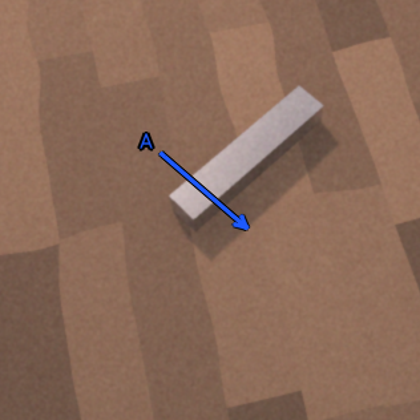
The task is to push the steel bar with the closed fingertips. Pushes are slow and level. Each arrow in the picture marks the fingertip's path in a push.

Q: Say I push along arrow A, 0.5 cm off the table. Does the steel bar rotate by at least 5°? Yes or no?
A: Yes
